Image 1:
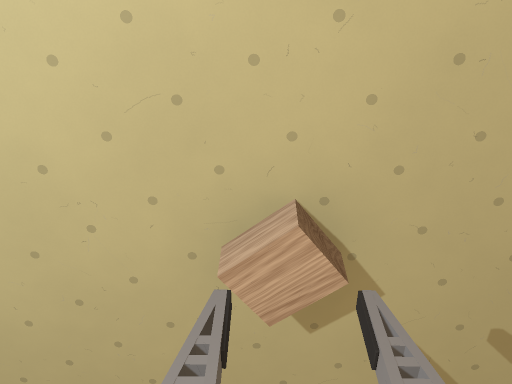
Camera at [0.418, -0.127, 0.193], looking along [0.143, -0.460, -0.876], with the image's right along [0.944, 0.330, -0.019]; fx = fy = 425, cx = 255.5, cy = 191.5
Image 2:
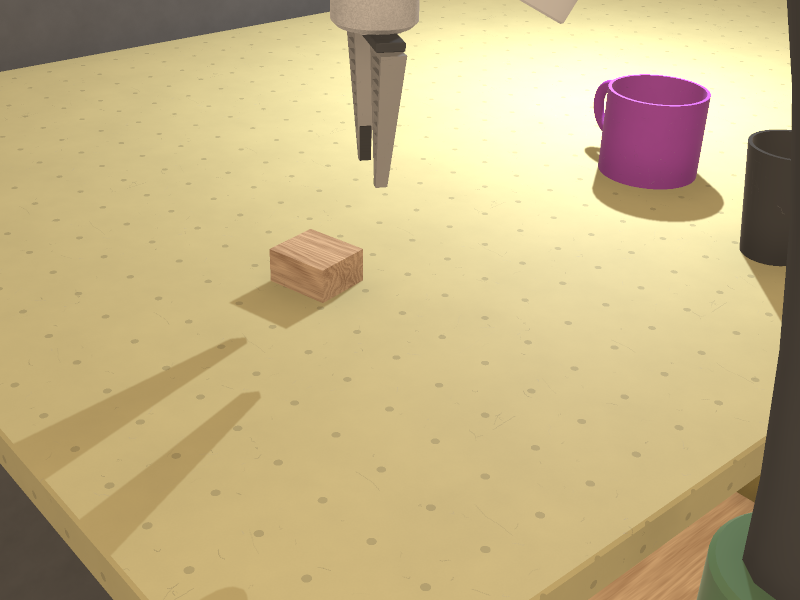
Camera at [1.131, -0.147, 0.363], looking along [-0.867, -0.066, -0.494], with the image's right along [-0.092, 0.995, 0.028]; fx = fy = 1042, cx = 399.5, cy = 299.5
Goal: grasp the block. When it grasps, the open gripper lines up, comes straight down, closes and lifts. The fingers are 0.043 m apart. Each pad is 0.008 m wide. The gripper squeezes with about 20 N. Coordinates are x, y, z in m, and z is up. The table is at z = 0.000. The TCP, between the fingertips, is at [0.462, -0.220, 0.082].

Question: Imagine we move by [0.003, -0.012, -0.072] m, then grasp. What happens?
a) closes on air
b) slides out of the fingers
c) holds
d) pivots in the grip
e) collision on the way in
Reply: b

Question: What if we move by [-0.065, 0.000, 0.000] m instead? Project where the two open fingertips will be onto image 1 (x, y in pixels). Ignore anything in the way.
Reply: [41, 246] and [173, 246]

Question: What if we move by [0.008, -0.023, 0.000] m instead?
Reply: [233, 348] and [349, 349]

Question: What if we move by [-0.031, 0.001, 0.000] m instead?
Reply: [142, 272] and [271, 273]

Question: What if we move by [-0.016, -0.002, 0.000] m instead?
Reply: [184, 290] and [310, 291]
